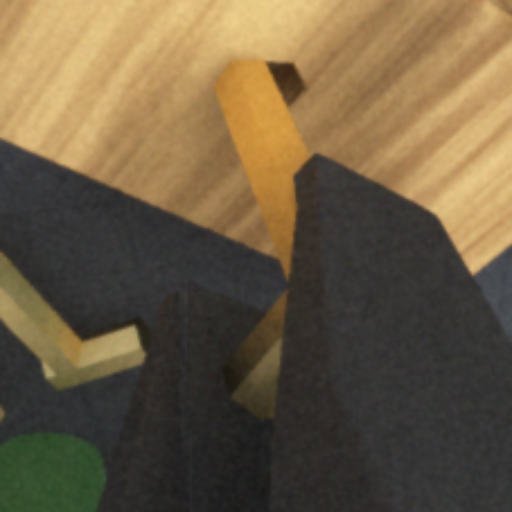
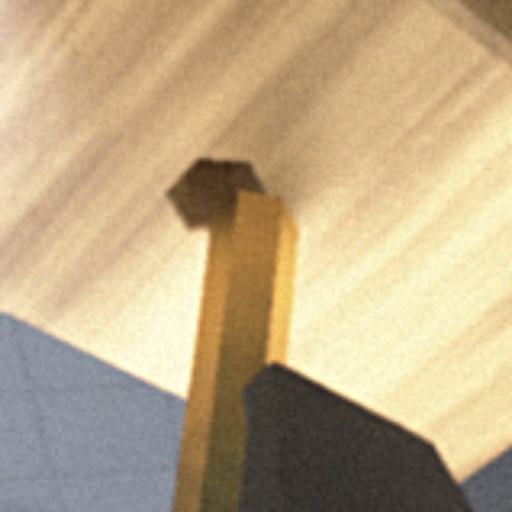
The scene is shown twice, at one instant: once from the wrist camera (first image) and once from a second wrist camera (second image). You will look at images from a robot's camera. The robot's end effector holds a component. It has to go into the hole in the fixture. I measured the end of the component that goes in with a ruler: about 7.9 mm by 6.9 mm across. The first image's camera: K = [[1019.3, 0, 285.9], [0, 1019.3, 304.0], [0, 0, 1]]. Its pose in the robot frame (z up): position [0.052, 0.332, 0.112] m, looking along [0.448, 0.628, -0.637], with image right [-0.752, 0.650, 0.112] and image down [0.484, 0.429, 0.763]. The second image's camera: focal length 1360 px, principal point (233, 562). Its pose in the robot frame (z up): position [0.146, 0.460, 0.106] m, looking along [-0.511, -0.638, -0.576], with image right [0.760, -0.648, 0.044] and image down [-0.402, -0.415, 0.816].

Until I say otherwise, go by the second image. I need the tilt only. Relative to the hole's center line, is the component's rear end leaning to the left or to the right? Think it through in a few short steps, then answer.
Tip at (256, 217)
20 mm back along its center line: (234, 403)
If it were straight, that would be at (269, 385)
The difference has a component of 36.0 px to the left
At about 12.41 px/mm, that's 36.0 / 12.41 = 2.9 mm
Its rear end leans asin(2.9 / 20) = 8° that way, so its tip points to the right
Answer: Left
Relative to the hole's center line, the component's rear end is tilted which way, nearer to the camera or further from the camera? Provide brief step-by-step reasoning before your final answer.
If it were straight, the component would be seen about 41° from end-on
It's seen about 47° from end-on
Its rear end leans 47 - 41 = 6° further from the camera, so its tip points nearer to the camera
Answer: Further
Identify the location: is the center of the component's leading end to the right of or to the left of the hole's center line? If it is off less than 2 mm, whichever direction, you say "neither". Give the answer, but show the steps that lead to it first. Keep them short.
Tip at (256, 217), hole at (218, 197)
Gap along the axis ≈ 0.8 mm
Pushed straight in, it lands at (255, 211)
Its miss has a component of 36.6 px to the right
Scale that way ≈ 11.35 px/mm
Offset = 36.6 / 11.35 = 3.2 mm
Answer: Right
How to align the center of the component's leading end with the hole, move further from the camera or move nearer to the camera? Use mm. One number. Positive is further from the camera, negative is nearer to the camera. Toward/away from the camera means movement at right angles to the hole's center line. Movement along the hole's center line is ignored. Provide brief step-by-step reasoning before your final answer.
The second image: tip at (256, 217), hole at (218, 197)
The first image: tip at (244, 83), hole at (271, 88)
Let g be the gap along the axis, d the offset away from the second image's camera, and s the offset to the right in the second image
s ≈ 3.2 mm
In the second image it looks 1.9 mm out along the axis: 0.64 g + 0.77 d - 0.02 s = 1.9
In the first image it looks -1.2 mm out along the axis: 0.62 g - 0.78 d - 0.04 s = -1.2
Solving: g = 0.7 mm, d = 1.9 mm
Answer: -1.9
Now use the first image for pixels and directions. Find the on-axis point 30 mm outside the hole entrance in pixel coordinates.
(300, 268)
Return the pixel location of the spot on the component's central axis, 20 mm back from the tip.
(284, 177)
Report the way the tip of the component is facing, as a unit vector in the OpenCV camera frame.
[-0.25, -0.66, 0.71]
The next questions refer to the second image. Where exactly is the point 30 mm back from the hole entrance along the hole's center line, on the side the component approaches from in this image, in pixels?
(233, 462)
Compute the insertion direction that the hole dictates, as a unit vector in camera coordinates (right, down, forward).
[-0.04, -0.82, 0.58]
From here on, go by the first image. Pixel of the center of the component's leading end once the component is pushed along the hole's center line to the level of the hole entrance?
(243, 79)
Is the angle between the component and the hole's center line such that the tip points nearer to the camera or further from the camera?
Further
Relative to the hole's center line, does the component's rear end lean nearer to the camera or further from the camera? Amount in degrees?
Nearer, 6°
